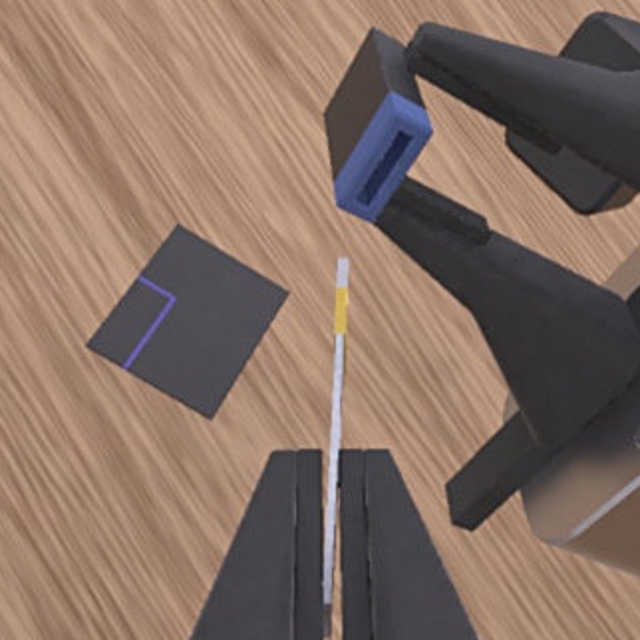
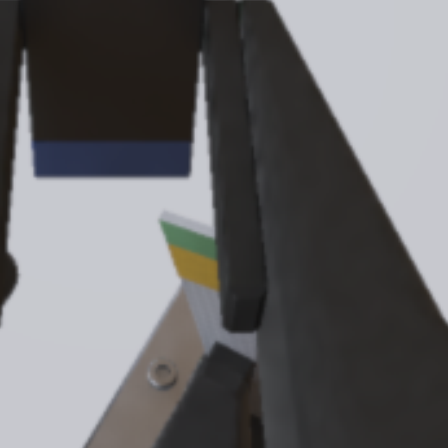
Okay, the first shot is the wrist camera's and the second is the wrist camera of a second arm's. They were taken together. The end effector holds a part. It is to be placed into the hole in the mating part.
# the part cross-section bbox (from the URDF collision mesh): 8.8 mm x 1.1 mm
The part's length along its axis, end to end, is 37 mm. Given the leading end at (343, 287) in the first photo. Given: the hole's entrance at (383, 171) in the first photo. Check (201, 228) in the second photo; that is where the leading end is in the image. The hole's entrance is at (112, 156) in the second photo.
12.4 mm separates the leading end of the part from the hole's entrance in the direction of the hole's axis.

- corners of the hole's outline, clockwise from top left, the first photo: (400, 132), (413, 139), (368, 208), (356, 202)
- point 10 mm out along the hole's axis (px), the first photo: (394, 219)
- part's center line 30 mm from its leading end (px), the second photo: (248, 383)
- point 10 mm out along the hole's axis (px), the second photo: (111, 226)
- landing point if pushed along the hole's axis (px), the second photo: (210, 141)
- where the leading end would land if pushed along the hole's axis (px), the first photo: (334, 224)

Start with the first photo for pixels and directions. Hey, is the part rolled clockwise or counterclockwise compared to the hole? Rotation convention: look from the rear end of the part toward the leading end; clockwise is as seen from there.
counterclockwise

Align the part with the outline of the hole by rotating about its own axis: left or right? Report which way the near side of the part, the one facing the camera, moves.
right

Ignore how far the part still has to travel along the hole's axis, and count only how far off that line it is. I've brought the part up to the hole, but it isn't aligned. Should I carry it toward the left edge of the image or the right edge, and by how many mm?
The right edge, 7 mm

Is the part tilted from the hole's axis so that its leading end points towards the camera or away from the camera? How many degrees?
towards, 10 degrees

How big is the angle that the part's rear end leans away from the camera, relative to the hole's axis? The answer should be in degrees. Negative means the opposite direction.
10

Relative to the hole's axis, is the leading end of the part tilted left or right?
right

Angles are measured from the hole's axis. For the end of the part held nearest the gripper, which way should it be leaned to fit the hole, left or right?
right

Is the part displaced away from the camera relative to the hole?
Yes

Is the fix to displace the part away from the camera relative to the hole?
No

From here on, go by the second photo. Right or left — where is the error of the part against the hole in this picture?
Right
